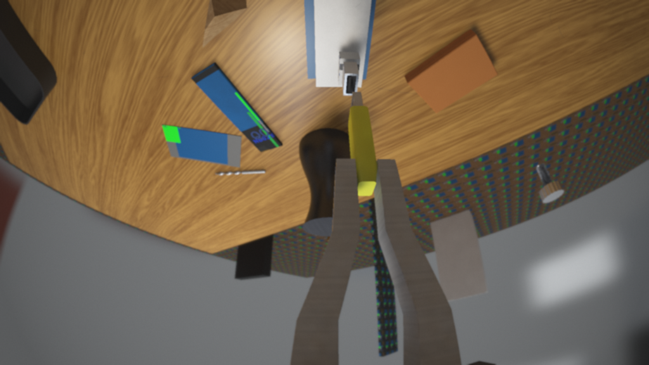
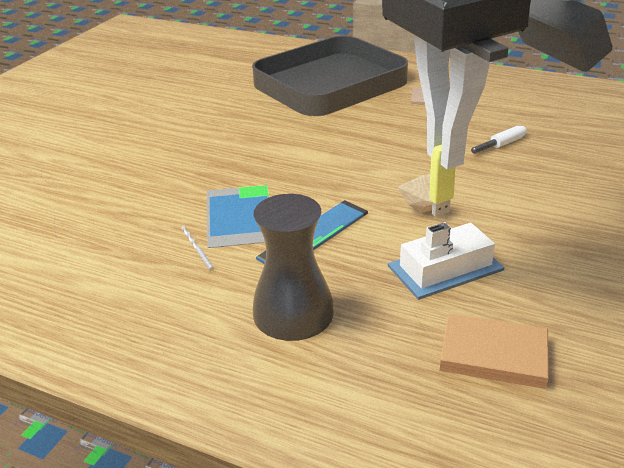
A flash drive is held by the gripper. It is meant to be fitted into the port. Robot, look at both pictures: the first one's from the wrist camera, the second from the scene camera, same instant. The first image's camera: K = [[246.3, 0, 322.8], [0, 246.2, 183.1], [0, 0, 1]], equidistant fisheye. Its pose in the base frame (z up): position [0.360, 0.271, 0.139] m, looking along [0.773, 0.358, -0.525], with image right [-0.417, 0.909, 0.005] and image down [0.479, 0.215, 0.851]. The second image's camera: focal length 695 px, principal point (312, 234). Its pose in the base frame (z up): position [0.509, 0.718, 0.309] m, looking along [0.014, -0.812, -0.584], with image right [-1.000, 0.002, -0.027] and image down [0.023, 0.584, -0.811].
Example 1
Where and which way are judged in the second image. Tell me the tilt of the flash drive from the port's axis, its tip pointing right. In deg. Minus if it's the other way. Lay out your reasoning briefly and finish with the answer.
Tip at (440, 212)
30 mm back along its center line: (442, 175)
If it were straight, that would be at (444, 175)
The difference has a component of 1.8 px left
At about 1.53 px/mm, that's 1.8 / 1.53 = 1.2 mm
Its rear end leans asin(1.2 / 30) = 2° that way, so its tip points right
Answer: 2
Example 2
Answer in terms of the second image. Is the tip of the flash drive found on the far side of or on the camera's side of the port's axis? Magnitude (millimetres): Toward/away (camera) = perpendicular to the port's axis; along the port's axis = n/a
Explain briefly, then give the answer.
The second image: tip at (440, 212), port at (438, 227)
The first image: tip at (355, 100), port at (350, 84)
Let g be the gap along the axis, d the offset away from the second image's camera, and s the offset to the right in the second image
s ≈ 0.5 mm
In the second image it looks 10.3 mm out along the axis: 0.82 g + 0.57 d = 10.3
In the first image it looks 8.4 mm out along the axis: 0.59 g - 0.6 d - 0.55 s = 8.4
Solving: g = 13.4 mm, d = -1.3 mm
Answer: camera's side, 1.3 mm
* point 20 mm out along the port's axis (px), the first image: (354, 107)
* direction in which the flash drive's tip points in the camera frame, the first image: [0.00, -0.87, 0.49]
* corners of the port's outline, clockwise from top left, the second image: (428, 228), (444, 223), (448, 227), (433, 232)
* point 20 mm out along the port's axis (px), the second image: (441, 203)
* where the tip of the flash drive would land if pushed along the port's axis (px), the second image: (439, 228)
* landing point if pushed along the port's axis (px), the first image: (353, 85)
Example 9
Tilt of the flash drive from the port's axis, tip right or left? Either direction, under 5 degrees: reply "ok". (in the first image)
ok
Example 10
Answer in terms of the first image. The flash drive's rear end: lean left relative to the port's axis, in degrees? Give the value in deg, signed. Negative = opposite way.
1
